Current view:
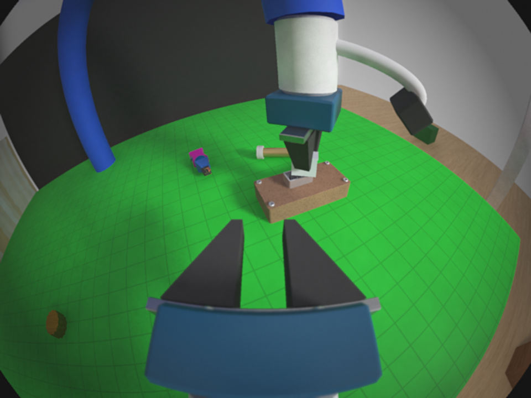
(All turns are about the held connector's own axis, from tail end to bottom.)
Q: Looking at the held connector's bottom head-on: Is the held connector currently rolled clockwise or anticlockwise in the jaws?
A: clockwise
